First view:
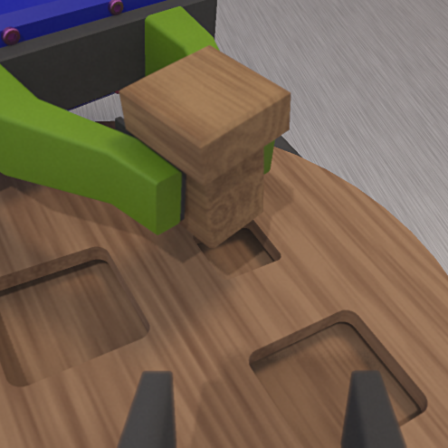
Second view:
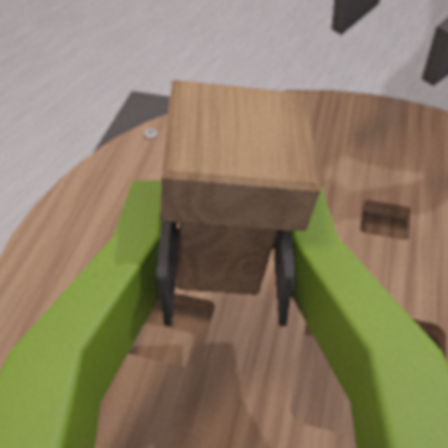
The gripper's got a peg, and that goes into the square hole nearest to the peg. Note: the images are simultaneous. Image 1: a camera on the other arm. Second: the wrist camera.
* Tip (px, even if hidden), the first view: (214, 211)
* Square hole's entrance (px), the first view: (236, 246)
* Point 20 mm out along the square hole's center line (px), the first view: (242, 200)
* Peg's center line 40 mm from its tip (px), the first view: (205, 94)
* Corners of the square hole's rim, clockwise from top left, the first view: (189, 234), (249, 214), (284, 257), (223, 281)
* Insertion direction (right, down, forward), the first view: [-0.15, 0.74, 0.66]
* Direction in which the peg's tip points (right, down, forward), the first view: [-0.04, 0.70, 0.71]
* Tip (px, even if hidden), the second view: (218, 259)
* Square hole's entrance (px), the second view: (168, 325)
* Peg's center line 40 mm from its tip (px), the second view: (240, 135)
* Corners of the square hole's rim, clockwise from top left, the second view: (143, 286), (217, 301), (195, 369), (115, 351)
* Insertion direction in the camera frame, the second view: [0.00, 0.66, 0.75]
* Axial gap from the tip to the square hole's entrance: 25.6 mm
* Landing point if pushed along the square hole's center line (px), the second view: (218, 317)
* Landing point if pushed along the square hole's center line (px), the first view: (209, 272)
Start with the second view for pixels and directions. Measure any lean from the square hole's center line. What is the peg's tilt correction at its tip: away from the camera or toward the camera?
The tip needs 3° toward the camera.
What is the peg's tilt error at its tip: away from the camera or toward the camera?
The tip is off by 3° away from the camera.
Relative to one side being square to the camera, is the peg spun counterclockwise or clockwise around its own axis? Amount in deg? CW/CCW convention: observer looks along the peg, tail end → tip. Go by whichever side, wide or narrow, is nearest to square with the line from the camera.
Counterclockwise, 7 deg
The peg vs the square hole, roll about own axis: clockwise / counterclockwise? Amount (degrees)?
Counterclockwise, 14 deg
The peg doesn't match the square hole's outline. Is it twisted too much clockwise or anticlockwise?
anticlockwise
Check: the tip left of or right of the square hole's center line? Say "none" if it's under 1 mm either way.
Right
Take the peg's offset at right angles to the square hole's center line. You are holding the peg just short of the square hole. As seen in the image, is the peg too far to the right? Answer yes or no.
Yes
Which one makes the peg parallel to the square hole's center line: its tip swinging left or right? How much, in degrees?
Right, 7 deg
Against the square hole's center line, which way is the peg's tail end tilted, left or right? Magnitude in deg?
Right, 7 deg
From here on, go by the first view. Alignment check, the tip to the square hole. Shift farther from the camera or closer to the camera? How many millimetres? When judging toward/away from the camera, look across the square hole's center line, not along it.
Farther, 12.0 mm
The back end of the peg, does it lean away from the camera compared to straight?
No
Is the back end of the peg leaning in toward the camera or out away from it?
toward
